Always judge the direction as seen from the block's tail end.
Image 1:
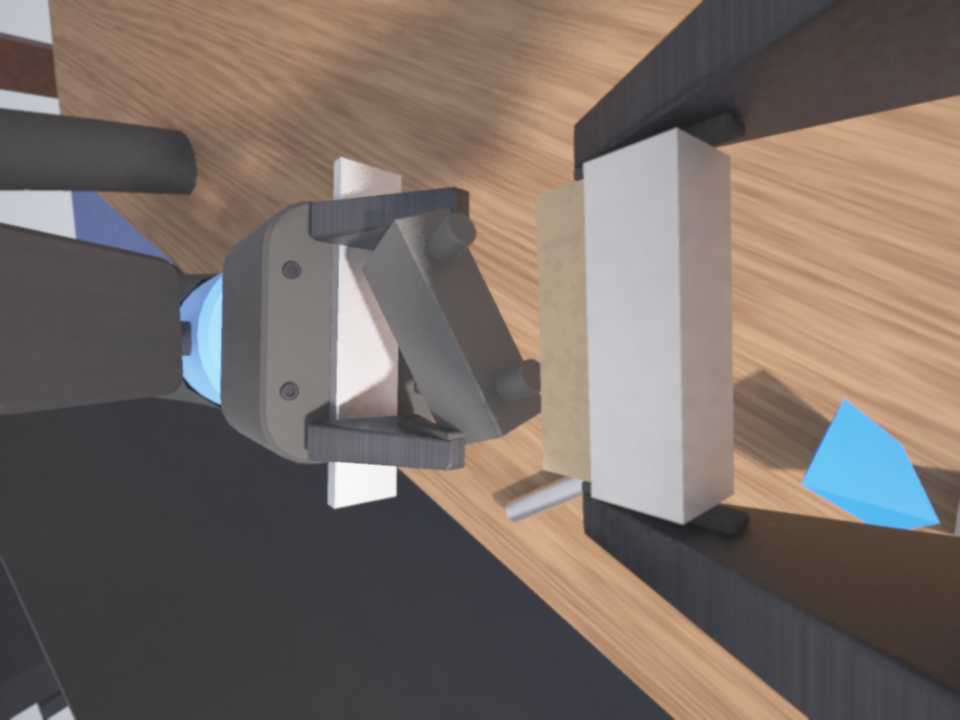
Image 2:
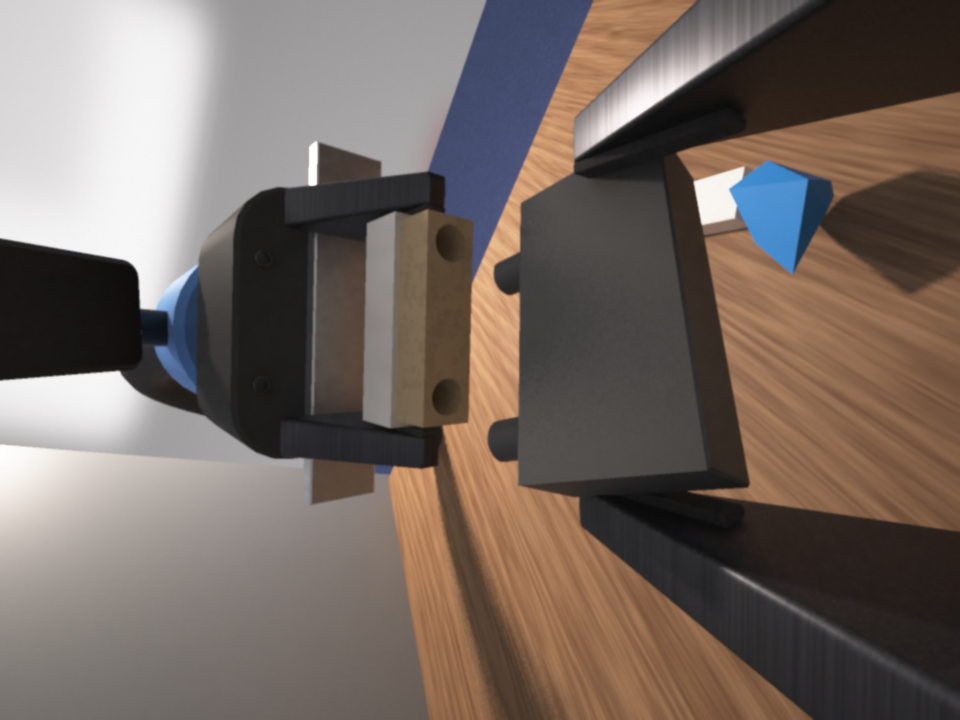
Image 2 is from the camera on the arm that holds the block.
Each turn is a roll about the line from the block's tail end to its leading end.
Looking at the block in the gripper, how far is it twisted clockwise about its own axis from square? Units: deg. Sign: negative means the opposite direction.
23
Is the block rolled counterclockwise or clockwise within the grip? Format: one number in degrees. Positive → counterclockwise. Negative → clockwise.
-23
